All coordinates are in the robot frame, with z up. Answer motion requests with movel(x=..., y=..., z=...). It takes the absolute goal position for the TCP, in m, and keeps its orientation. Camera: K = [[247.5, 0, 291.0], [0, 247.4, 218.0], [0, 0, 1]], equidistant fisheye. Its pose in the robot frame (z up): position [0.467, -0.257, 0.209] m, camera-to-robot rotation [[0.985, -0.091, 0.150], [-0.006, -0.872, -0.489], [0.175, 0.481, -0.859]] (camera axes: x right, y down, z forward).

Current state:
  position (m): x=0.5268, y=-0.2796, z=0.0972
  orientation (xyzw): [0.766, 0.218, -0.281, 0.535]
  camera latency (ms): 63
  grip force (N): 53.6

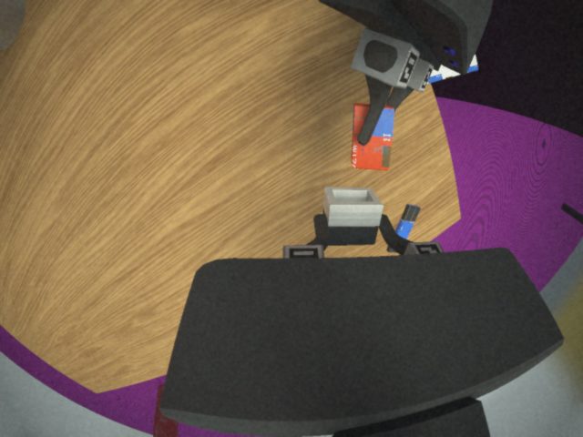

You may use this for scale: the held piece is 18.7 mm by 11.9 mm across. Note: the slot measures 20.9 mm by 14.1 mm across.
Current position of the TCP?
x=0.5268, y=-0.2796, z=0.0972
